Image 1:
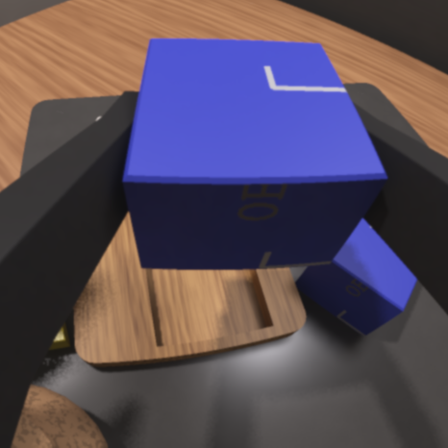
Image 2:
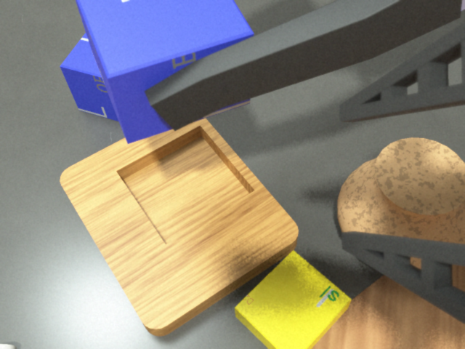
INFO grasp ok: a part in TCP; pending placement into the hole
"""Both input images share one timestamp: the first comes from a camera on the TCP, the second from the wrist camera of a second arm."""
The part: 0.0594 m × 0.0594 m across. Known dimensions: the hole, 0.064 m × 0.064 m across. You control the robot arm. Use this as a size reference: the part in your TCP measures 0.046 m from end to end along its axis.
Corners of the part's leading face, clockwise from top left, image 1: (157, 137), (294, 138), (325, 263), (144, 266)
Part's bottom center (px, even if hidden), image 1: (232, 195)
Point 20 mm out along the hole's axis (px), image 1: (210, 271)
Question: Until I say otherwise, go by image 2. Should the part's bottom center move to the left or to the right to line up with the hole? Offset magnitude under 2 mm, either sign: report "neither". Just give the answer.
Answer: Left
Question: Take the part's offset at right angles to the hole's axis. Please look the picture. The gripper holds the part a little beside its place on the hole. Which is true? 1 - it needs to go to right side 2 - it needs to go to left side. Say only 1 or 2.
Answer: 2
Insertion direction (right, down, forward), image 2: [0.04, 0.55, 0.83]
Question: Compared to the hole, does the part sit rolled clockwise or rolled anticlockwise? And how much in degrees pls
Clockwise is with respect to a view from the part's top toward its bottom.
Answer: Clockwise, 11.2 deg
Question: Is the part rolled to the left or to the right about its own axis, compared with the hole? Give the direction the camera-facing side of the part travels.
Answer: Left
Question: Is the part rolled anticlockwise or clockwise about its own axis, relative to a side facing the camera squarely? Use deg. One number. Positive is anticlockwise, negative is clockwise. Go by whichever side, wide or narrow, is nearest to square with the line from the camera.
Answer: +12.9
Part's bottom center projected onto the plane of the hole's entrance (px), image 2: (190, 181)
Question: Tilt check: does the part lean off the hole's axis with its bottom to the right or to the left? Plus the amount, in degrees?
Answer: Left, 2.0 deg
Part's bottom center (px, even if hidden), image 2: (168, 78)
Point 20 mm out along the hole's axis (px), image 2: (180, 162)
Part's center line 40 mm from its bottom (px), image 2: (159, 14)
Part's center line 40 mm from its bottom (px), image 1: (247, 109)
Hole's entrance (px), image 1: (205, 286)
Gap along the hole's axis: 92 mm
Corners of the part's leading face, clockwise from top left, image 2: (94, 54), (202, 22), (247, 103), (129, 143)
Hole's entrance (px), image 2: (184, 180)
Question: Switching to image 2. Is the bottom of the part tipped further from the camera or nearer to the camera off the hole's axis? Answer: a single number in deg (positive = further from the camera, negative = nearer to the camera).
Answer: +4.1
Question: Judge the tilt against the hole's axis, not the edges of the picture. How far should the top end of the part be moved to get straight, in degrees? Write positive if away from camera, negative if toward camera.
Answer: +4.1°
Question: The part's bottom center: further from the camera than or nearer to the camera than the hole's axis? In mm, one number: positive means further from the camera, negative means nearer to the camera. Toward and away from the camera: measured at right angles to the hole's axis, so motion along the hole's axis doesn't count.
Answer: -2
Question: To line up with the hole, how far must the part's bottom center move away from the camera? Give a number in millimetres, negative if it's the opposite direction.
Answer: +2
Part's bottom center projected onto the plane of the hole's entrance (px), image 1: (201, 290)
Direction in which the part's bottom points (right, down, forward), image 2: [-0.01, 0.50, 0.87]
